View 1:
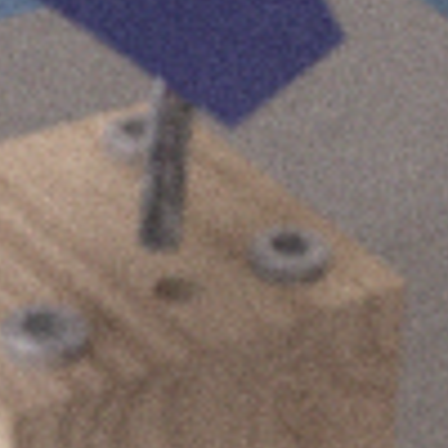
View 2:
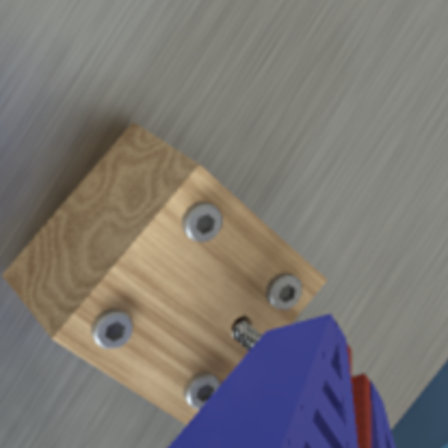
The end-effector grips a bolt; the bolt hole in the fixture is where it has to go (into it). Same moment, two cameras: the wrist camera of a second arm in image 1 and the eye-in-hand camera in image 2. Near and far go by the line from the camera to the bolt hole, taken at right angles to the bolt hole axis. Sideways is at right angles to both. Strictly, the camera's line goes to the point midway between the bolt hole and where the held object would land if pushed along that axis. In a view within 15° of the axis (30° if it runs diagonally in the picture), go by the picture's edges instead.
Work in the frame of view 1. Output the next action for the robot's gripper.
Swing the bolt's rear end 3° left and 3° farther from the camera, pivoting on its tip. Shift the bolt 1.4 mm right and 1.2 mm closer to the camera. Then guide it straight in.
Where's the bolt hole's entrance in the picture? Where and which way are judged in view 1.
x=178, y=289
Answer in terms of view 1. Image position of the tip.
x=158, y=242
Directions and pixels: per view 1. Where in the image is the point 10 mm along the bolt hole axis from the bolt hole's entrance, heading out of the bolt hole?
x=184, y=152
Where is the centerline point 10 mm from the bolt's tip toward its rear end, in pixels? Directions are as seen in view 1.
x=171, y=108
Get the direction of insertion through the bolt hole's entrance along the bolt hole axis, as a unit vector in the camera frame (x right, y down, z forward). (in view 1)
[-0.08, 0.91, 0.42]
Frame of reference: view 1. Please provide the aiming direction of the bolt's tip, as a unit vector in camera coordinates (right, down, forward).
[-0.13, 0.88, 0.46]
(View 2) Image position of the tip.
x=240, y=330
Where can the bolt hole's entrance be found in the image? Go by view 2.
x=242, y=326
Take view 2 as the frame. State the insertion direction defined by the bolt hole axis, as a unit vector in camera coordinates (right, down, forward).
[-0.55, -0.36, 0.75]
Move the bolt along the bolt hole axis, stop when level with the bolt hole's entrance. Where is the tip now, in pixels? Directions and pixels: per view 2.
x=232, y=323
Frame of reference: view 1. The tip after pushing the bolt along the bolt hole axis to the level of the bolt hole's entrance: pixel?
x=156, y=279
